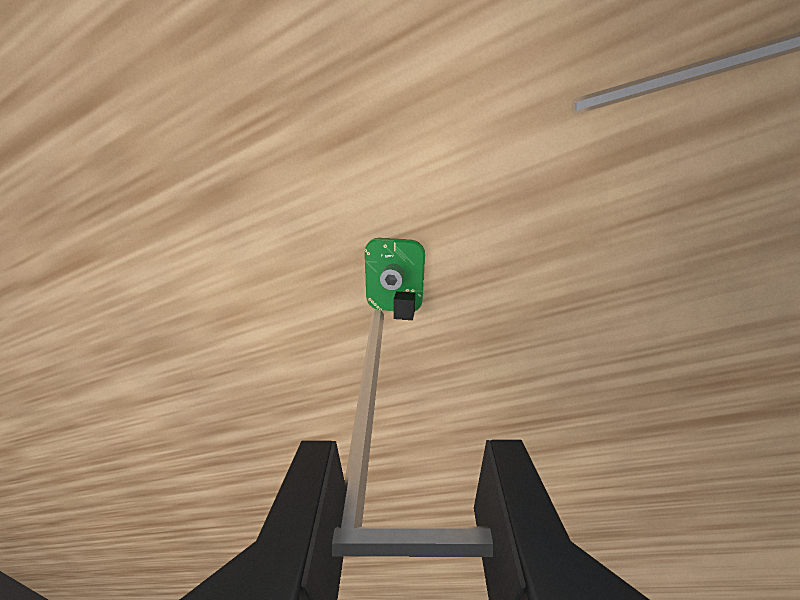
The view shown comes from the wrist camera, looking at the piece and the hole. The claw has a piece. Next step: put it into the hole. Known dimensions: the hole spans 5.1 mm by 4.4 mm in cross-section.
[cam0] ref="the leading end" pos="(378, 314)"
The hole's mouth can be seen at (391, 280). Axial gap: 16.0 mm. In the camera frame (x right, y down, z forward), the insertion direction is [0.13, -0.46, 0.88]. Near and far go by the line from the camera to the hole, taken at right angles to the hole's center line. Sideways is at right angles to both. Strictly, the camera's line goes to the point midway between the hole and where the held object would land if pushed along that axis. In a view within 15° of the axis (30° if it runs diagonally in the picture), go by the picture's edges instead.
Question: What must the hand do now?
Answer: Swing the piece's rear end 7.9 degrees left, pivoting on its leading end. Turn it 2.2 degrees clockwise, as seen from its rear end. Shift the piece 6.5 mm toward the camera. Then push it straight in.

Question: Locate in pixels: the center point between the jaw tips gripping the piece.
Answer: (411, 477)

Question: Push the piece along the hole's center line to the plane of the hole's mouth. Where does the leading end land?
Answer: (386, 294)

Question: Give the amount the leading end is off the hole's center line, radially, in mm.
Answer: 6.6
